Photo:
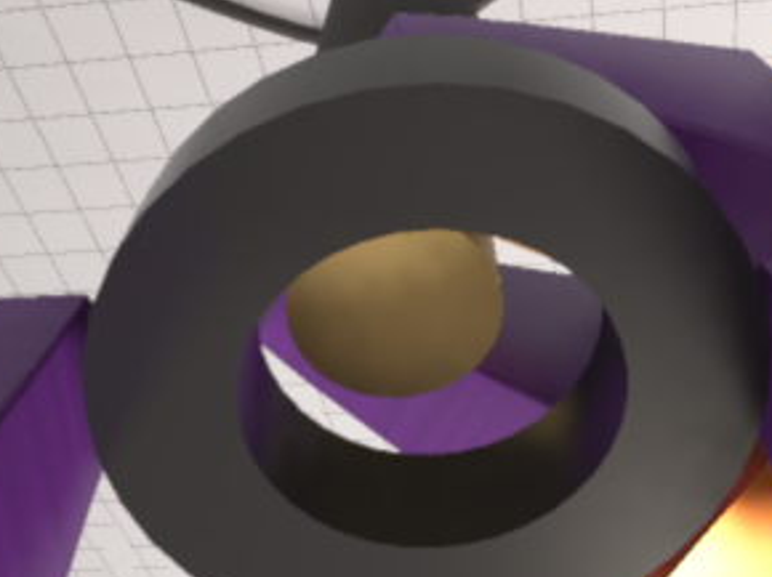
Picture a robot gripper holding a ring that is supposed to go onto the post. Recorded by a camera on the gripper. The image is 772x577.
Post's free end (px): (395, 310)
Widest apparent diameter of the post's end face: 217 px
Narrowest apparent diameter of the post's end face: 182 px
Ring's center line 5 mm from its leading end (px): (433, 361)
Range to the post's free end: 7.3 cm
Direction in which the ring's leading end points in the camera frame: [-0.06, -0.36, 0.93]
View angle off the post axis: 34.9 degrees
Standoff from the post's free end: 0.9 mm
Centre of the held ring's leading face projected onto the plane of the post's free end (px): (431, 311)
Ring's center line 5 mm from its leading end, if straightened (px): (433, 361)
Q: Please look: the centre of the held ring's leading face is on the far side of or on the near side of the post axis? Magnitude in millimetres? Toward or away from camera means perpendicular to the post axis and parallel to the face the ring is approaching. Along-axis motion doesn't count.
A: Far side, 0.2 mm
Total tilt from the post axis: 0.2 degrees
